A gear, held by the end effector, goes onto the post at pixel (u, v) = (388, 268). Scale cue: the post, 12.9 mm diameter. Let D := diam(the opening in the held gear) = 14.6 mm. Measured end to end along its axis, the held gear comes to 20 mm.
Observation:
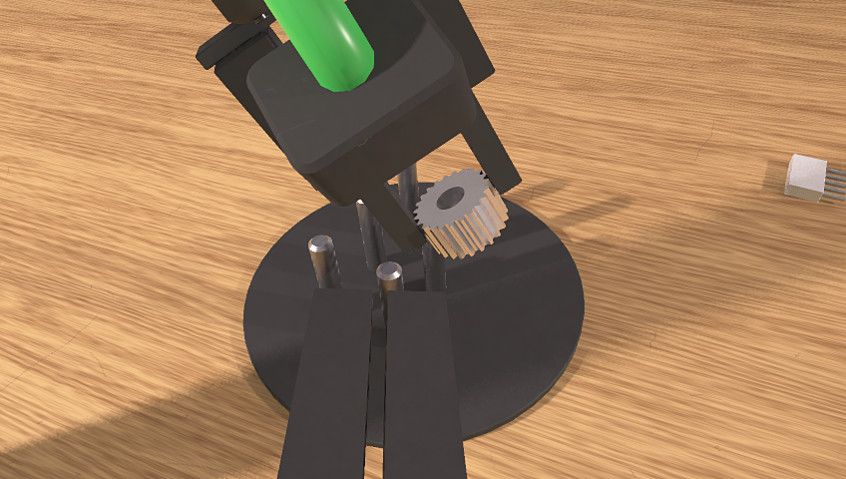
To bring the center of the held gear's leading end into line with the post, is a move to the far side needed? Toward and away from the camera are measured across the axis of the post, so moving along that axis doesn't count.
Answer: no
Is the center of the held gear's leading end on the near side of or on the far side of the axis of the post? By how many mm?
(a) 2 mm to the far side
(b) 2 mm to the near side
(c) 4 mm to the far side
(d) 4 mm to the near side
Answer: c
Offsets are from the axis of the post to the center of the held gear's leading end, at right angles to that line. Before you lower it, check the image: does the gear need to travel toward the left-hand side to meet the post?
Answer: Yes
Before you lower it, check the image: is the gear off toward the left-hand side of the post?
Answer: No
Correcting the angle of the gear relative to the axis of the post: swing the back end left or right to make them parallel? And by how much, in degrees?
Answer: right, 27 degrees
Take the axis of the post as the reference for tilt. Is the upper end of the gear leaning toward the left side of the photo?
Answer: Yes
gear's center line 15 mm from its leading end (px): (455, 206)
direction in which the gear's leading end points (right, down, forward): [0.50, 0.65, 0.57]
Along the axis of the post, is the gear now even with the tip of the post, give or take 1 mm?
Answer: no
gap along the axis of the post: 20 mm
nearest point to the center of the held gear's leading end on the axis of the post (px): (384, 239)
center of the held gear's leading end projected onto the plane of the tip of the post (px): (470, 256)
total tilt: 27 degrees
